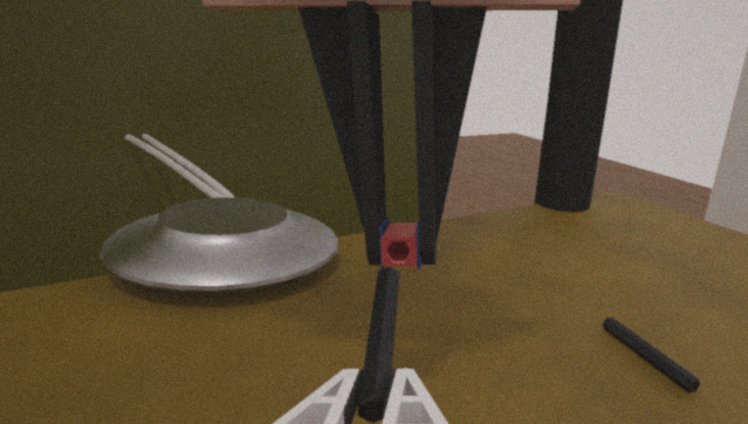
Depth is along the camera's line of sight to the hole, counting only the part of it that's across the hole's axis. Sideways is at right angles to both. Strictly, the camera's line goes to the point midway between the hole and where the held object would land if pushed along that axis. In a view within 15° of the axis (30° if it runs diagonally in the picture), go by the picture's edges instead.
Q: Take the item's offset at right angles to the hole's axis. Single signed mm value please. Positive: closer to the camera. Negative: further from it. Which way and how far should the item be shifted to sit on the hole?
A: 1.7
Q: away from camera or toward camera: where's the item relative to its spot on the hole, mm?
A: away from camera, 1.7 mm
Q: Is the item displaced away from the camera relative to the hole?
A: Yes
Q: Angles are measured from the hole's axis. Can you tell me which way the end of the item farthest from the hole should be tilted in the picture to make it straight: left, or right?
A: Left
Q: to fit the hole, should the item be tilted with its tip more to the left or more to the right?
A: right
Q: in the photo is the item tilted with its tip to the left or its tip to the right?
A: left
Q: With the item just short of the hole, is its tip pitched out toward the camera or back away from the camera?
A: Out toward the camera
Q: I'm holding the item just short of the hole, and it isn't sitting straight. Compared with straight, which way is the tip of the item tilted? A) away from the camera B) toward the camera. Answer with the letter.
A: B
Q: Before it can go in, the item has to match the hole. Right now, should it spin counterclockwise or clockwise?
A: clockwise
